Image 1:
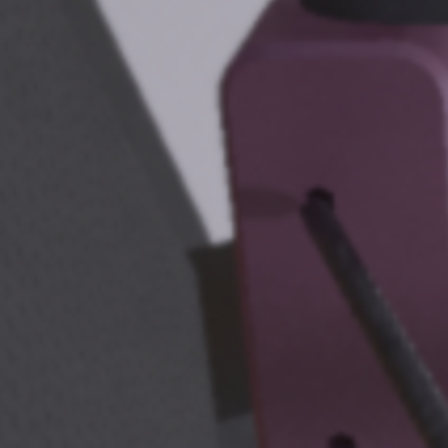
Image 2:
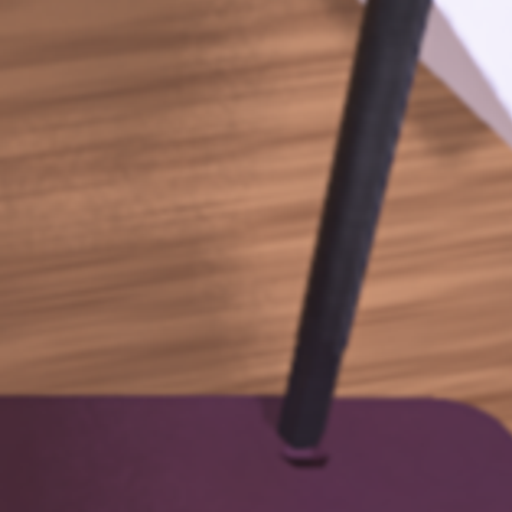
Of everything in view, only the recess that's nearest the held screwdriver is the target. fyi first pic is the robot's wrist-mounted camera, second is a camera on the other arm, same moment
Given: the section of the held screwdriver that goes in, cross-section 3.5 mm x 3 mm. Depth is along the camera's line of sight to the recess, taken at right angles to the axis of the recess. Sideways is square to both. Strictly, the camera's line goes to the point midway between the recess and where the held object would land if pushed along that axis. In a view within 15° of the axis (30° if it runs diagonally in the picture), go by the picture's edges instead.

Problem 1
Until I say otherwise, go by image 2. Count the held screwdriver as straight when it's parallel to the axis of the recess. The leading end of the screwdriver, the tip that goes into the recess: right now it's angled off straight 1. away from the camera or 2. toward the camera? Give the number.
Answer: 1
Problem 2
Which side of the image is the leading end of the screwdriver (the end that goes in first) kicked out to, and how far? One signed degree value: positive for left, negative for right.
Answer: 3.0°
